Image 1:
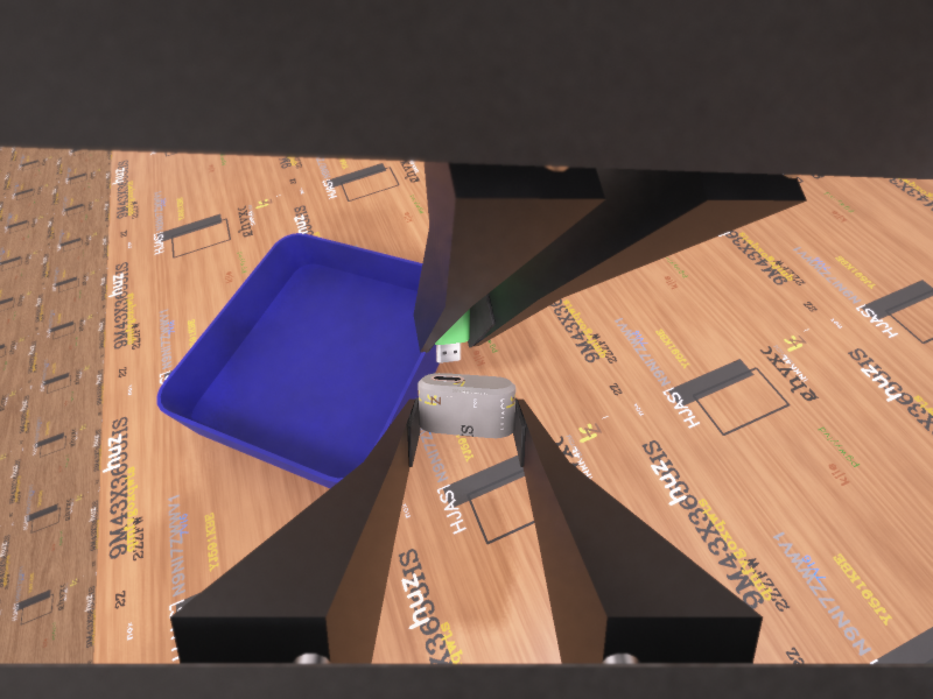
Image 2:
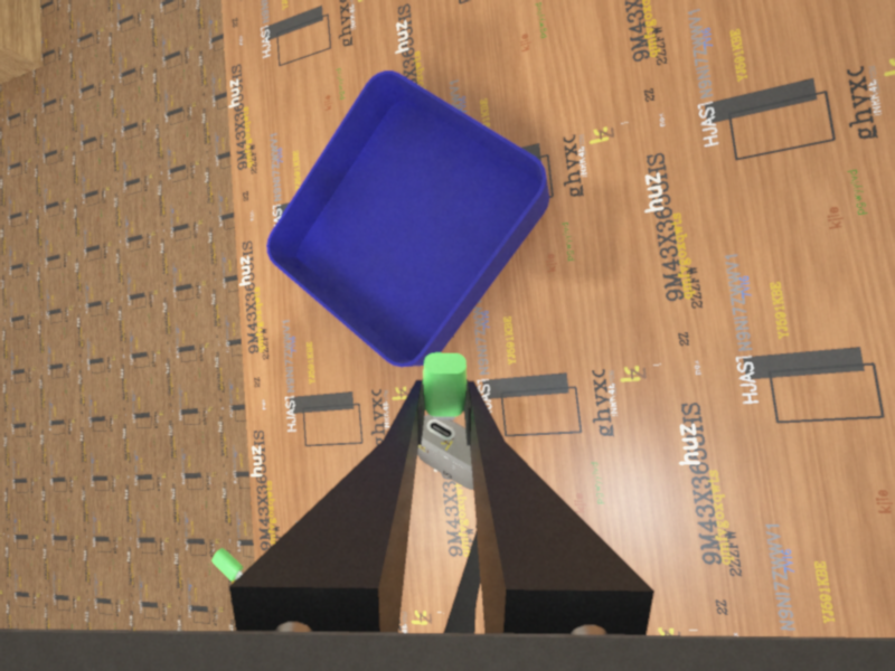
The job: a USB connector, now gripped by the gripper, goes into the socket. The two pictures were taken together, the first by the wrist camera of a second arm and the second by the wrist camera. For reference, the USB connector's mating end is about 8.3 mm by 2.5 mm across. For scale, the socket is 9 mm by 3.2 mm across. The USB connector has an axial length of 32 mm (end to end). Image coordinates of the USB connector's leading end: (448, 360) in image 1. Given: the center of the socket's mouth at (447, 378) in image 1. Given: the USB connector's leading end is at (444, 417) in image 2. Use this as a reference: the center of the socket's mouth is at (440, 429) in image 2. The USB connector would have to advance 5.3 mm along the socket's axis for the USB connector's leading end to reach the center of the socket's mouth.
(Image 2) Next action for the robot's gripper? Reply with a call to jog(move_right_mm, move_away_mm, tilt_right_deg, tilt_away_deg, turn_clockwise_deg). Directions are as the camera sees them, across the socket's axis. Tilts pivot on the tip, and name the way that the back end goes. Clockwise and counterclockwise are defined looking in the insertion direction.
jog(-1.3, -2.1, 0, 1, 32)
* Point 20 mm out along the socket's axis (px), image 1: (446, 318)
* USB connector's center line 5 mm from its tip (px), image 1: (448, 346)
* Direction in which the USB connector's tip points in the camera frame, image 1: [0.00, 0.95, 0.30]
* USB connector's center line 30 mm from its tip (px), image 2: (445, 367)
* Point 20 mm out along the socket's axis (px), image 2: (441, 399)
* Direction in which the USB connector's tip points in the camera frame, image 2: [-0.01, 0.65, 0.76]
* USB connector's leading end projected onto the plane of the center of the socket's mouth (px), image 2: (444, 424)
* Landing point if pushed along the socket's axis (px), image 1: (449, 376)
